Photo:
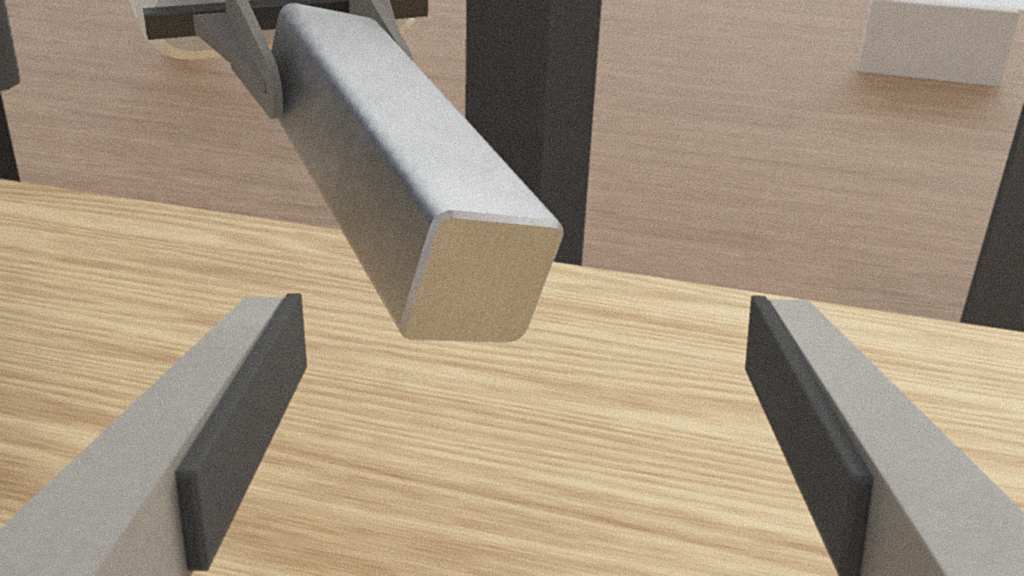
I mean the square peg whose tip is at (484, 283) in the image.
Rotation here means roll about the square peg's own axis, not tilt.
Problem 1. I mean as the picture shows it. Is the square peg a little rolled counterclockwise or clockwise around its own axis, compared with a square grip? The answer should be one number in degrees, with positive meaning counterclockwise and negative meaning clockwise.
-15
